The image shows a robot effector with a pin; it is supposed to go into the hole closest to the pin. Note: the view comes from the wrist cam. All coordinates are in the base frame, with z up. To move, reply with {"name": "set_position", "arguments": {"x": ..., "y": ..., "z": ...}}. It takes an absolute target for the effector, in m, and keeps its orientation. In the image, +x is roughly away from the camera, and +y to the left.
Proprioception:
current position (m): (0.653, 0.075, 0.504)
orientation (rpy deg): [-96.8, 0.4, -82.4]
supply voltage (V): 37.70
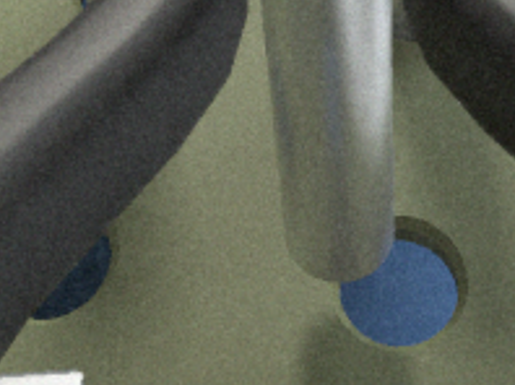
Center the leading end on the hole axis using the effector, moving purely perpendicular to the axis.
{"name": "set_position", "arguments": {"x": 0.653, "y": 0.069, "z": 0.504}}

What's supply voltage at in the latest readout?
37.70 V

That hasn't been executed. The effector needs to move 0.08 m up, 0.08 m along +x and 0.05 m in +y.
{"name": "set_position", "arguments": {"x": 0.733, "y": 0.125, "z": 0.584}}
